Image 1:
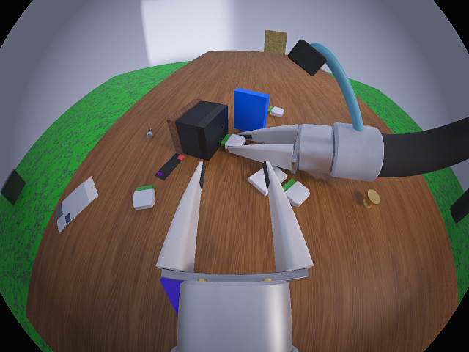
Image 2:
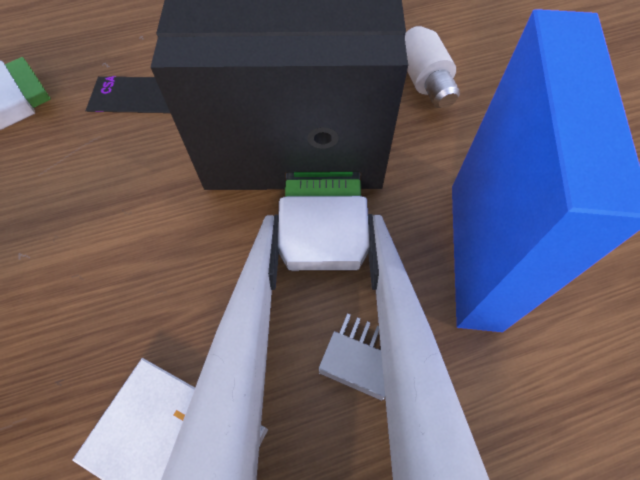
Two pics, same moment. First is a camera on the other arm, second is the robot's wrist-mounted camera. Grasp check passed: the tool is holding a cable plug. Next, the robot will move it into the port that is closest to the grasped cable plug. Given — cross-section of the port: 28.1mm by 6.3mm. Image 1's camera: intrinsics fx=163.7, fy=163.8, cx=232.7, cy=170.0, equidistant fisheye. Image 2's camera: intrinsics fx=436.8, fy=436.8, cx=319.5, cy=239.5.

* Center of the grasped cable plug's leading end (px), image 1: x=224, y=139
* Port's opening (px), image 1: x=222, y=139
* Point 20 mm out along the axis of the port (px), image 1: x=233, y=142
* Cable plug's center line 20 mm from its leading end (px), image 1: x=235, y=142
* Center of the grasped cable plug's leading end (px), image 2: x=323, y=183
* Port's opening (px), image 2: x=323, y=177
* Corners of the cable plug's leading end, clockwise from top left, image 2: x=285, y=179, x=360, y=178, x=359, y=187, x=287, y=188
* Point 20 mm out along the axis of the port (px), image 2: x=323, y=222
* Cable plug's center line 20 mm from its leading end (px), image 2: x=323, y=230
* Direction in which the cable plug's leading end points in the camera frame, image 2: [0.00, -0.89, 0.46]
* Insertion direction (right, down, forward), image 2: [0.00, -0.89, 0.46]
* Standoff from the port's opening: 3 mm
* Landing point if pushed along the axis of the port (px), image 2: x=323, y=177
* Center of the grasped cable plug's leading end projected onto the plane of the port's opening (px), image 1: x=222, y=139
